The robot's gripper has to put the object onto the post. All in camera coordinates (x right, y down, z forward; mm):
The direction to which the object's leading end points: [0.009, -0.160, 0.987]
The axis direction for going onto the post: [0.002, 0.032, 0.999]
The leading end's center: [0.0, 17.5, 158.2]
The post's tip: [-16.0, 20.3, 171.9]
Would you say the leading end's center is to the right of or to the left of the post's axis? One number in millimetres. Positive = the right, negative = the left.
16.0

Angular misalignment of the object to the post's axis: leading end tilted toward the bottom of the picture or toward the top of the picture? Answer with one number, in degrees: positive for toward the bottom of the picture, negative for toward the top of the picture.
-11

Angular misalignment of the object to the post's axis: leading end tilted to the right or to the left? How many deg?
0°

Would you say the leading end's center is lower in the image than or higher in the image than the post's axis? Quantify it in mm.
Higher, 2.3 mm
